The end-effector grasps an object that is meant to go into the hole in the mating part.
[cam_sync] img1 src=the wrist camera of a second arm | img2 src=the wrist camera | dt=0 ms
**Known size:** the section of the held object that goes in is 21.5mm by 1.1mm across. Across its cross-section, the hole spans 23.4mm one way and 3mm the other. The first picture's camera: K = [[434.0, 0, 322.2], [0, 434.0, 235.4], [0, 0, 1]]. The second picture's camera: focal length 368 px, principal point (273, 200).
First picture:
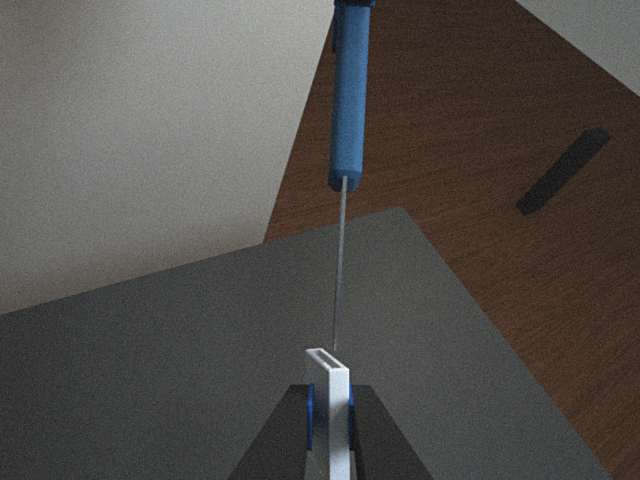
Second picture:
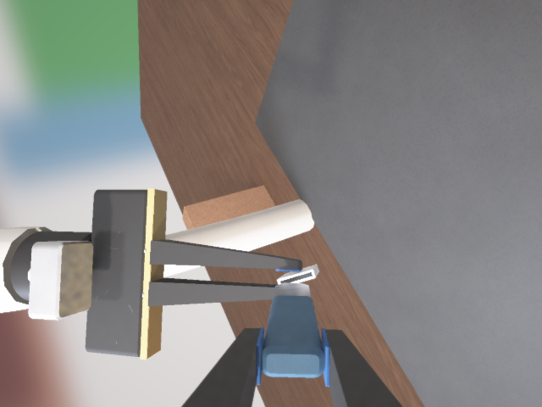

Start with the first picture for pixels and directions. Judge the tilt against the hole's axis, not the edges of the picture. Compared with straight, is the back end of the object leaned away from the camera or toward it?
Away from the camera
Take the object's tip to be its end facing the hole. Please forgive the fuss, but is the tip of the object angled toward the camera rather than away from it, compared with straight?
Yes
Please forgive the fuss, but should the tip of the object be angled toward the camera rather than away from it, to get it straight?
No
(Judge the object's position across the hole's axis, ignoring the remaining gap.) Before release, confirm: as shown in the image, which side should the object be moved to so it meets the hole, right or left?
Left
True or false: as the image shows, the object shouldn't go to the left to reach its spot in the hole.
False
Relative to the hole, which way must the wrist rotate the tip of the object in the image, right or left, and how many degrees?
Right, 3.8 degrees
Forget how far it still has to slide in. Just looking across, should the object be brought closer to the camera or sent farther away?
farther away
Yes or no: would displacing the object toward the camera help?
No
